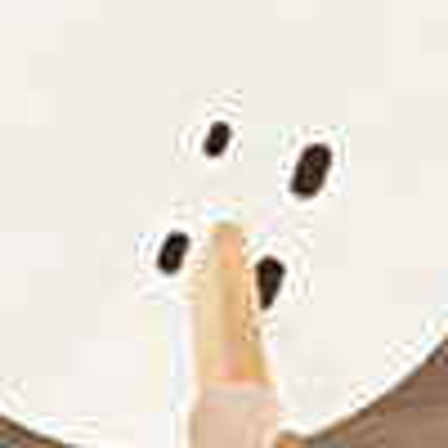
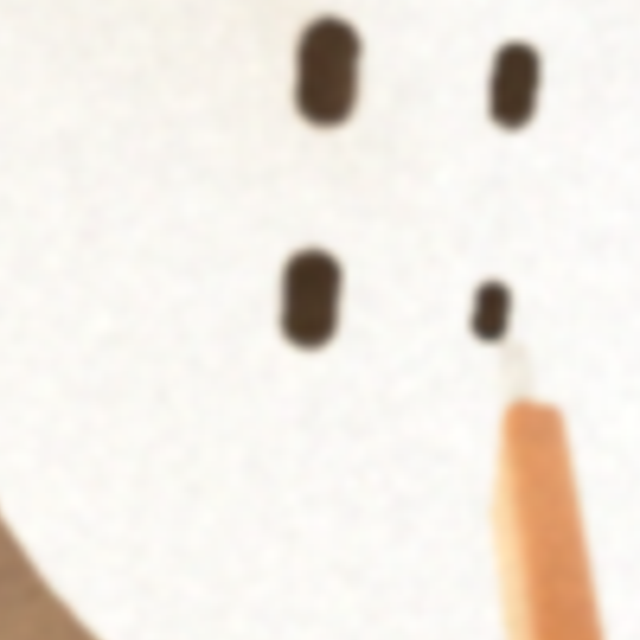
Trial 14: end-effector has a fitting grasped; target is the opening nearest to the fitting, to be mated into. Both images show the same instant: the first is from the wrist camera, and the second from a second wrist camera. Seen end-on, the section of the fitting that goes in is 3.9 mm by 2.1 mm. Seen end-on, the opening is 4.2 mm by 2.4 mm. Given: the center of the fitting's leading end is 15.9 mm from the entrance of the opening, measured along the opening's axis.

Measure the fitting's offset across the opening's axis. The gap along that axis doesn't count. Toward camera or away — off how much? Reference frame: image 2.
2.8 mm toward the camera.

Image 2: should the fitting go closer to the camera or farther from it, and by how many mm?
farther from the camera, 2.8 mm
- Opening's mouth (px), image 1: [217, 139]
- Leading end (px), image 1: [212, 211]
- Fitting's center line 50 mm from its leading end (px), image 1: [235, 421]
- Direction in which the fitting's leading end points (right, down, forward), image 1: [0.00, -0.41, 0.91]
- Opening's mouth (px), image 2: [491, 311]
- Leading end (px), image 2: [512, 368]
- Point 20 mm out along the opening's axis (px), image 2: [510, 444]
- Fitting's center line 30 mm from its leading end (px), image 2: [547, 600]
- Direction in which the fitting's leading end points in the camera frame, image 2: [-0.03, -0.54, 0.84]
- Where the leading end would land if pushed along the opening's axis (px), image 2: [497, 266]
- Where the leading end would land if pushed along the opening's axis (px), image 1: [207, 163]

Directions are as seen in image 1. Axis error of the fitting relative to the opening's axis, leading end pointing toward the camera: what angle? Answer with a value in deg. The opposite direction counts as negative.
0

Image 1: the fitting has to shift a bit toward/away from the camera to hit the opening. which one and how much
toward, 2.6 mm
